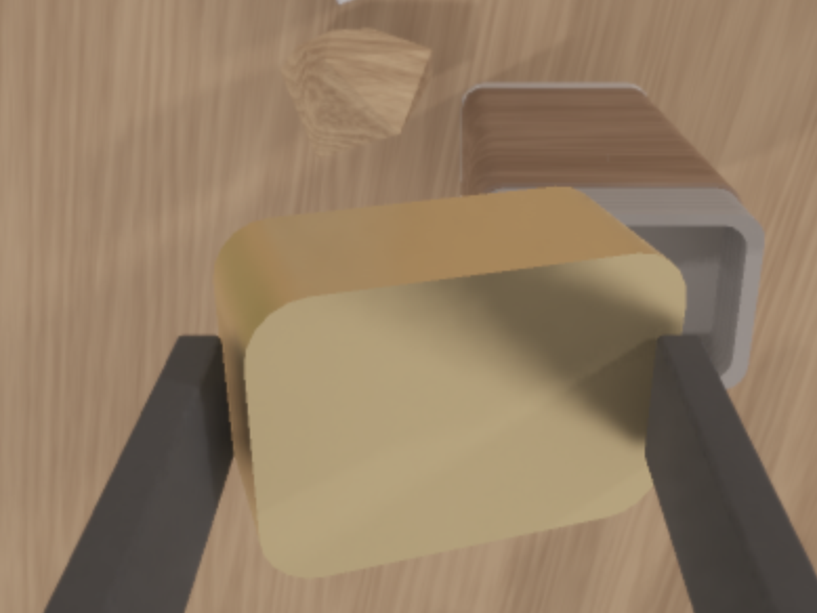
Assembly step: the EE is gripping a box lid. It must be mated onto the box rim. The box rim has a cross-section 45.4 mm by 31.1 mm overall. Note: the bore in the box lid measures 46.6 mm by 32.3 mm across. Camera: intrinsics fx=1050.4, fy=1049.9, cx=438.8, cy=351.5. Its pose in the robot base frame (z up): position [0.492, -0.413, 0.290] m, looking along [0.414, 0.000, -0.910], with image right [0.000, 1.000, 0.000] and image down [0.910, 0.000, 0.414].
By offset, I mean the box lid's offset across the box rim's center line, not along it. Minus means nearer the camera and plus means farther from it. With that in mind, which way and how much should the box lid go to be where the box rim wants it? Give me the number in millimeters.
+16.9 mm

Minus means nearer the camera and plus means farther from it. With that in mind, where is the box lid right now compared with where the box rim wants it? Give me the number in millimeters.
-16.9 mm

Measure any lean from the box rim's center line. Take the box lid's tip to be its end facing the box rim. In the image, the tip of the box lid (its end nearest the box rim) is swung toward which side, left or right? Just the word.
left

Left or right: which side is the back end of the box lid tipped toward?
Right

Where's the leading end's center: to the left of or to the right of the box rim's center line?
Left

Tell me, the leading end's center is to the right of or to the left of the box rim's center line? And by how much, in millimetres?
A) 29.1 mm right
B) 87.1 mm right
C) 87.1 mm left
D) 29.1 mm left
D

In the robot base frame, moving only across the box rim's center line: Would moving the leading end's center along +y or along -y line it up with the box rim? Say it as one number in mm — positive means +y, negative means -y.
32.0

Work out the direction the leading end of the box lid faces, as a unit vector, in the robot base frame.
[-0.08, -0.32, -0.94]

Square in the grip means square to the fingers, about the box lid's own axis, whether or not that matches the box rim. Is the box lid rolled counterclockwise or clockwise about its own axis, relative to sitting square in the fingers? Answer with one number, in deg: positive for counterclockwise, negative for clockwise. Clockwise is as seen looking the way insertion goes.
-1

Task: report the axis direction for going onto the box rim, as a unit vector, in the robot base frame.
[0.00, 0.00, -1.00]

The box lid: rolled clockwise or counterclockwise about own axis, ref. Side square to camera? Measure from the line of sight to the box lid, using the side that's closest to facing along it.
Clockwise

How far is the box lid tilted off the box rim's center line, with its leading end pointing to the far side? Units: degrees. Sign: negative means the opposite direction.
-9

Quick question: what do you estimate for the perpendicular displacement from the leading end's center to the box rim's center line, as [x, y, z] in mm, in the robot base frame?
[10.2, 32.0, 0.0]

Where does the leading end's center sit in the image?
(416, 331)

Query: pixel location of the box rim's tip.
(617, 305)

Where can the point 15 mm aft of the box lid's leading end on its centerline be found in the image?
(455, 389)

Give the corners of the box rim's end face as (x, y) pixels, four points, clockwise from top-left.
(480, 214), (768, 214), (744, 390), (477, 390)

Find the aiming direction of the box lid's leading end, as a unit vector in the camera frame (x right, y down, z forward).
[-0.32, -0.47, 0.82]

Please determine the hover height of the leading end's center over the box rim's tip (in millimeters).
34.2

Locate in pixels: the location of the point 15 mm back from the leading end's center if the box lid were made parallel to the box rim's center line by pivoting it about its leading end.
(414, 382)

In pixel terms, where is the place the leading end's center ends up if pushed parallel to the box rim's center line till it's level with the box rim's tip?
(421, 246)

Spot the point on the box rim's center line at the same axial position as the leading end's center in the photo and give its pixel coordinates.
(657, 401)
